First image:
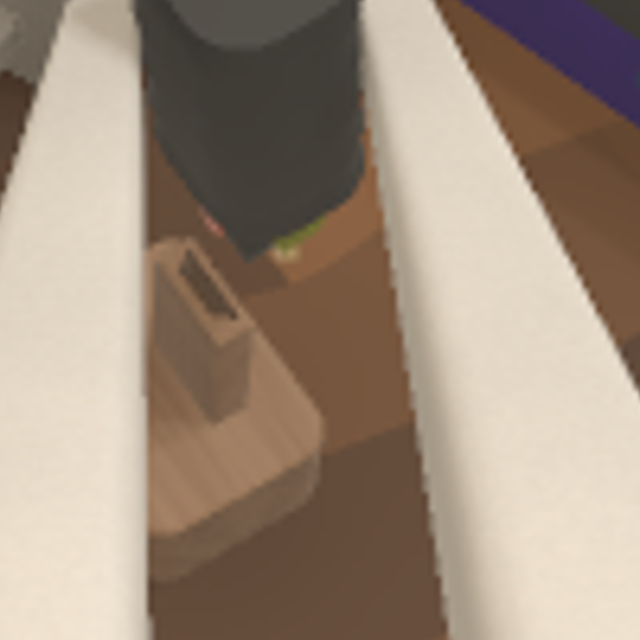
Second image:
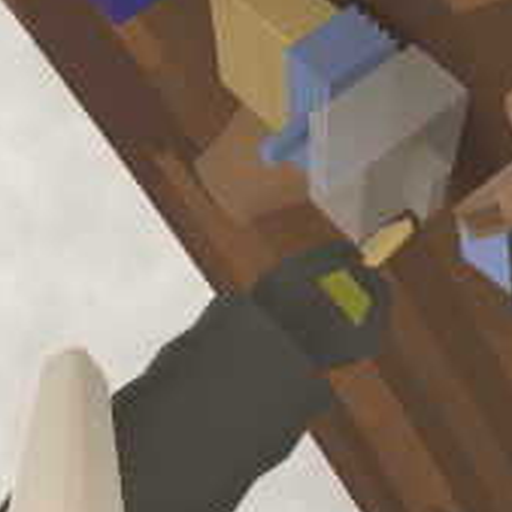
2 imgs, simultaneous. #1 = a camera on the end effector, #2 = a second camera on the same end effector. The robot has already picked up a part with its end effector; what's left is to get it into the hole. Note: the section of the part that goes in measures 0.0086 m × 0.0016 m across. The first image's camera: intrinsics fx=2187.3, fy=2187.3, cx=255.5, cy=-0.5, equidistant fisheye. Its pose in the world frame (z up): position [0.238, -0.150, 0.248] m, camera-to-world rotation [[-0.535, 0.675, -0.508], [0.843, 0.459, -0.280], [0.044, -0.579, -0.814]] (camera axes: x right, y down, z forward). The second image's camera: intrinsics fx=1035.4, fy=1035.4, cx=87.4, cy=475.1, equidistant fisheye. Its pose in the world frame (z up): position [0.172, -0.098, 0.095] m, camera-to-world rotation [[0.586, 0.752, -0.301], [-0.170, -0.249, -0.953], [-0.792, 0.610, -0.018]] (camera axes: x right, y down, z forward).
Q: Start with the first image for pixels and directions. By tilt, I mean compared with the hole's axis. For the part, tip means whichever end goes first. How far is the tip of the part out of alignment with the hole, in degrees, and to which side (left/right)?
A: 5 degrees, right
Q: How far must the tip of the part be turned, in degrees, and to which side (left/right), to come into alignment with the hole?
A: 5 degrees, left
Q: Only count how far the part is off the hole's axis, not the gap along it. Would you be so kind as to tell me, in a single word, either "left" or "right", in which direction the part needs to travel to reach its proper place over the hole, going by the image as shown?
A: left
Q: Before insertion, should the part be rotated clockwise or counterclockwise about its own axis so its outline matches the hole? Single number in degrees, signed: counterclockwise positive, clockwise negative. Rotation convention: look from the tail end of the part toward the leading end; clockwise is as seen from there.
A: 0
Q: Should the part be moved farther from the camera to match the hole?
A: No
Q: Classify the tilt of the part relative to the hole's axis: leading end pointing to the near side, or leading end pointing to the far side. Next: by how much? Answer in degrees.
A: far side, 4°
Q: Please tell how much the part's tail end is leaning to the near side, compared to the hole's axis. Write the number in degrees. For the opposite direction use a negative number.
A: 4
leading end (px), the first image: [267, 234]
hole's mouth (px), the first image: [204, 288]
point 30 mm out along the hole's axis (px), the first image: [212, 143]
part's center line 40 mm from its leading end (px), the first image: [249, 38]
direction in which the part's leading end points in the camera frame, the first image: [0.05, 0.52, 0.85]
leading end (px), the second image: [398, 228]
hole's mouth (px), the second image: [484, 218]
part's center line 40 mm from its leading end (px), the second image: [141, 479]
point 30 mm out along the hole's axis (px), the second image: [293, 368]
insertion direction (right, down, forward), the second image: [0.79, -0.61, 0.02]
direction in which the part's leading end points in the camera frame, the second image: [0.72, -0.69, 0.01]
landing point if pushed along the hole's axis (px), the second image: [468, 174]
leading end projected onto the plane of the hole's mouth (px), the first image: [262, 284]
